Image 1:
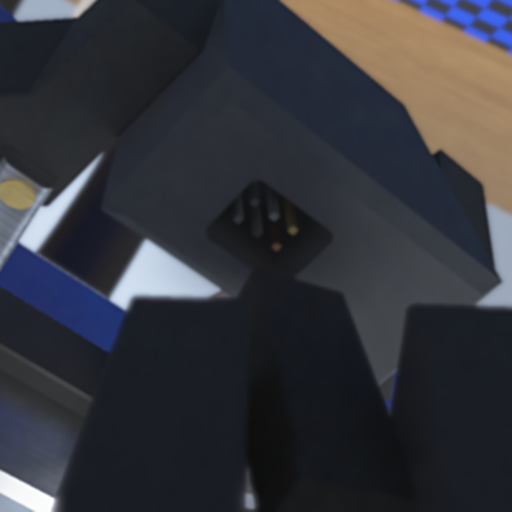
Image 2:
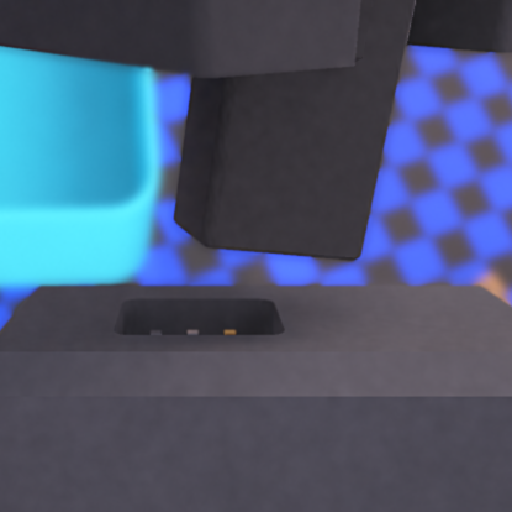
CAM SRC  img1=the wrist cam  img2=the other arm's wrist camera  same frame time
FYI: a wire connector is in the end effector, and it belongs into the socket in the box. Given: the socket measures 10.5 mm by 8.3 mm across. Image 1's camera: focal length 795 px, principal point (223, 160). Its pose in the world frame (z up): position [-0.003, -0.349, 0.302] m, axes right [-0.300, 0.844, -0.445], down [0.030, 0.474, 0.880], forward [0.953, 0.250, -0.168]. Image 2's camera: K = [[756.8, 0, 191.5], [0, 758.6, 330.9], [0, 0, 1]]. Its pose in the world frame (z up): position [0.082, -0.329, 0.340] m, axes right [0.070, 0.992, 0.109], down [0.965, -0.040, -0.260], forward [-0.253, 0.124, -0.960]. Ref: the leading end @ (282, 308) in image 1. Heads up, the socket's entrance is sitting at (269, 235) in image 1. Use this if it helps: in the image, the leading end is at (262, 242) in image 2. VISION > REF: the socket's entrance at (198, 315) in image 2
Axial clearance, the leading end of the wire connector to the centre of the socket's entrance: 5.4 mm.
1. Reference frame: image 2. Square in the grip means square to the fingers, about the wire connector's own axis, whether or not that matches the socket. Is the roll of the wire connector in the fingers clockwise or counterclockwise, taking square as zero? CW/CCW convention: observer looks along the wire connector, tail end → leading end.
clockwise
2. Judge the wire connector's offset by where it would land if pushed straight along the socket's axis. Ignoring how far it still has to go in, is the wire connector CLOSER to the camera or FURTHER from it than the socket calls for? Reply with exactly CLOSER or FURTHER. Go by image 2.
CLOSER
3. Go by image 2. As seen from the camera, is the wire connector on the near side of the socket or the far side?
near
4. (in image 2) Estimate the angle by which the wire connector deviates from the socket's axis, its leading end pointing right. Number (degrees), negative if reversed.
-8
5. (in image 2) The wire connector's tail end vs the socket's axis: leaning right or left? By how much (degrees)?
right, 8 degrees
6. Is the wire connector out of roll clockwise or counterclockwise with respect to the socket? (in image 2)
counterclockwise
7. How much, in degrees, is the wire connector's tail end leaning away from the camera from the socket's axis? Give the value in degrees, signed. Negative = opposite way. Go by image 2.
1
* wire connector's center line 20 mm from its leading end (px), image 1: (334, 494)
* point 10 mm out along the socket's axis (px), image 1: (276, 297)
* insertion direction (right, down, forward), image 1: [-0.01, -0.45, 0.89]
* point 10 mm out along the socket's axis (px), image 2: (199, 158)
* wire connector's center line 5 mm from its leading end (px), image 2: (277, 156)
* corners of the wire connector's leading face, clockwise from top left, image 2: (168, 222), (311, 236), (365, 263), (201, 249)
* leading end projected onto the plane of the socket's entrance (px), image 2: (260, 329)
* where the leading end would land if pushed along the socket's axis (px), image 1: (278, 274)
